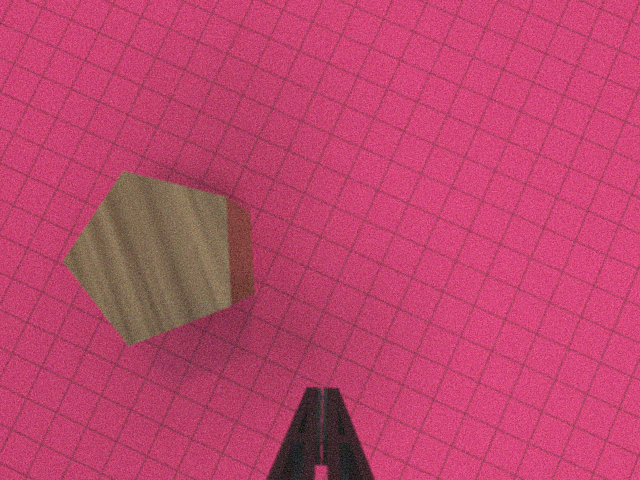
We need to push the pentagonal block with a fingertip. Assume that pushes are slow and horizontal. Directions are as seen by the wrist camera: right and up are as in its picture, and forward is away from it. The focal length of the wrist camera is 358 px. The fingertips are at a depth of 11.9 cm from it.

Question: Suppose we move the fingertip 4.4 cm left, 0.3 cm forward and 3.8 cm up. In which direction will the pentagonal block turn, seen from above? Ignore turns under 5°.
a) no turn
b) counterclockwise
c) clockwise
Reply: a

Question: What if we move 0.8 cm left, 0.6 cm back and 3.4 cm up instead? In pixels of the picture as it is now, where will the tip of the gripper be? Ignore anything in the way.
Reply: (296, 299)
